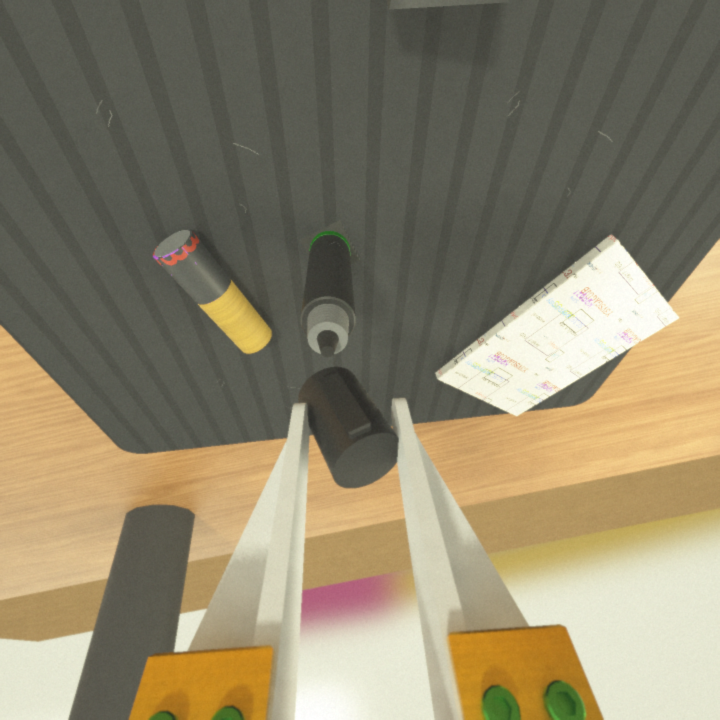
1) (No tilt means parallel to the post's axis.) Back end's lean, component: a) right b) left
a
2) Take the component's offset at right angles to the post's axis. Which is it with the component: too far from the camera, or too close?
Too far from the camera, 4.4 mm.
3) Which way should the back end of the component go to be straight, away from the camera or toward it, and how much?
Away from the camera, 3 degrees.
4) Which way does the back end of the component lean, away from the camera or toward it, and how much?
Toward the camera, 3 degrees.
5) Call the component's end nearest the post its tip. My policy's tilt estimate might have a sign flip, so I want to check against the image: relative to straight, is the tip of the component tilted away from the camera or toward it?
The tip is tilted away from the camera.
